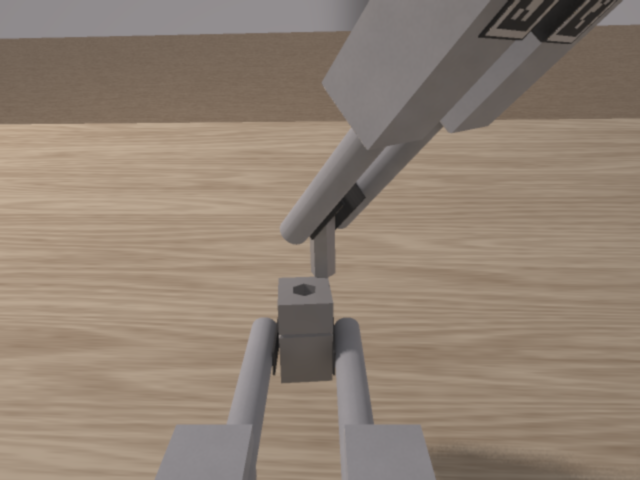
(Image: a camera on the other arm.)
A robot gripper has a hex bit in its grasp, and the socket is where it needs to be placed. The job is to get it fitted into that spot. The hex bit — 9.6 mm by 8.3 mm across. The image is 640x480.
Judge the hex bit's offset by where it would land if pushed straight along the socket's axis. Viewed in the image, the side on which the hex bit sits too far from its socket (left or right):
Right

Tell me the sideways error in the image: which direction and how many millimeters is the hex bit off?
Right, 7 mm

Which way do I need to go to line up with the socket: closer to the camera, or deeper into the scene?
Closer to the camera.

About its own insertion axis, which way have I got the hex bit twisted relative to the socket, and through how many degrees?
Counterclockwise, through 15 degrees.

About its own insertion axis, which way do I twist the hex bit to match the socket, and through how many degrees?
Clockwise, through 15 degrees.

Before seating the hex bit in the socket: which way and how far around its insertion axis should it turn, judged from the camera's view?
clockwise 15°
